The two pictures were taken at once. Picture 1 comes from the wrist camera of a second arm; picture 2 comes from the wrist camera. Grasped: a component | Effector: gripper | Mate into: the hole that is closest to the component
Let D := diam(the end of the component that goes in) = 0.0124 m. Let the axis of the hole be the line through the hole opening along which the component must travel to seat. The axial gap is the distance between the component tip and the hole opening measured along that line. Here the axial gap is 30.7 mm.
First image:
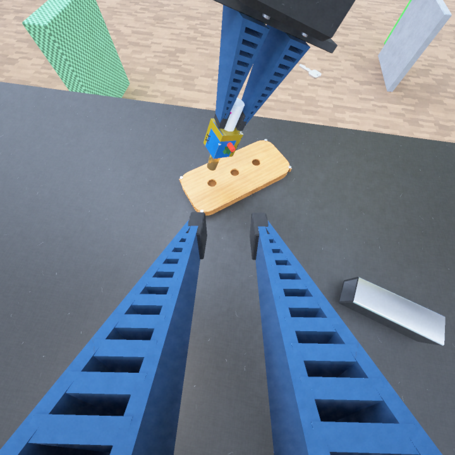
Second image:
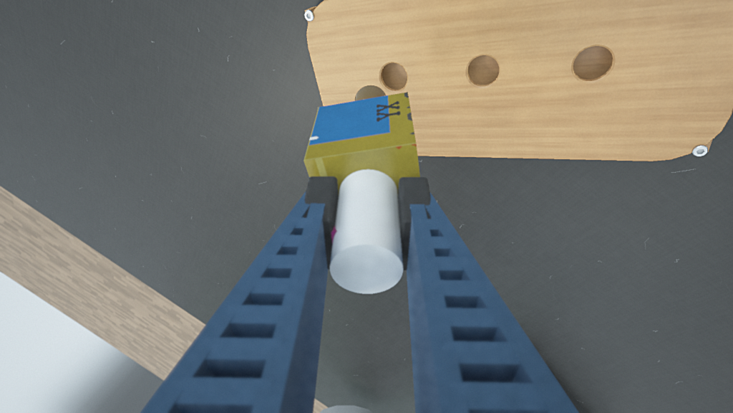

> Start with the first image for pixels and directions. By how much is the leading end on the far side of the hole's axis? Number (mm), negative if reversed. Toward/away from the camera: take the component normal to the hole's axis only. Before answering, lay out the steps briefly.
The first image: leading end at (211, 167), hole at (212, 182)
The second image: leading end at (370, 100), hole at (393, 77)
Let g be the gap along the axis, d the offset away from the first image's camera, and s the offset to the right in the first image
s ≈ 0.7 mm
In the first image it looks 19.9 mm out along the axis: 0.59 g + 0.81 d = 19.9
In the second image it looks 11.8 mm out along the axis: 0.45 g - 0.8 d - 0.39 s = 11.8
Solving: g = 30.7 mm, d = 2.2 mm
Answer: 2.2

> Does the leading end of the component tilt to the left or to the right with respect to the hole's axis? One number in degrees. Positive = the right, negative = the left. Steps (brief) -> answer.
Leading end at (211, 167)
50 mm back along its center line: (224, 134)
If it were straight, that would be at (208, 135)
The difference has a component of 15.8 px to the right
At about 0.92 px/mm, that's 15.8 / 0.92 = 17.2 mm
Its back end leans asin(17.2 / 50) = 20° that way, so its leading end points to the left
Answer: -20

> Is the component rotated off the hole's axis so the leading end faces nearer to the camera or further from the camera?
Nearer
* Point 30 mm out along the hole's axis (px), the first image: (210, 168)
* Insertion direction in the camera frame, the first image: [-0.02, 0.39, 0.92]
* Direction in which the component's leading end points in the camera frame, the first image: [-0.36, 0.47, 0.81]
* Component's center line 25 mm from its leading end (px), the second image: (370, 131)
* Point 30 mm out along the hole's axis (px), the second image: (368, 103)
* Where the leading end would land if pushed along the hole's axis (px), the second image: (396, 73)
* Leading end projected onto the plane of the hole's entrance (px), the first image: (212, 181)
